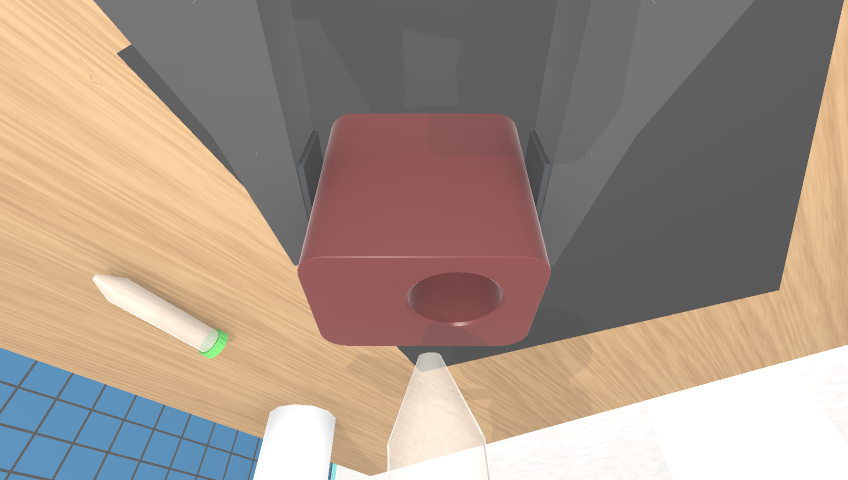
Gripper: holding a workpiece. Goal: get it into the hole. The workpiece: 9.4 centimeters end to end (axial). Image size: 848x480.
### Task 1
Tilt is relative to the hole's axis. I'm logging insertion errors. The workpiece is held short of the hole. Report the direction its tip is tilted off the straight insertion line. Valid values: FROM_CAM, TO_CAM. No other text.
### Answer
TO_CAM
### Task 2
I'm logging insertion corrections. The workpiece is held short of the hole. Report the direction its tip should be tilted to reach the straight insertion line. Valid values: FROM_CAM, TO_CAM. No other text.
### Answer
FROM_CAM
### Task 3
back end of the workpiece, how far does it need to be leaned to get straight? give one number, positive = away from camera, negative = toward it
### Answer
-6°
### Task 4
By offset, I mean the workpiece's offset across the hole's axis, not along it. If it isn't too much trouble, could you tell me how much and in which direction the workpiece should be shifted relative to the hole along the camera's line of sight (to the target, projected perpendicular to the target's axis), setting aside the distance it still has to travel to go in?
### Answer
3 mm toward the camera
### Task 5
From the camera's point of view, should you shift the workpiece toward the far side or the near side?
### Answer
The near side
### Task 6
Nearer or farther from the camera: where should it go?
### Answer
nearer
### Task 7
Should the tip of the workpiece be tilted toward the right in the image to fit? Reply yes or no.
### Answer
yes
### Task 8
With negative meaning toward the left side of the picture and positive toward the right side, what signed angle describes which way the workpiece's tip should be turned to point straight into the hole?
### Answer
+4°
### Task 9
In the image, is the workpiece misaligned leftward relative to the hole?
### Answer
Yes
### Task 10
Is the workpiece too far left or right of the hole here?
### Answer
left
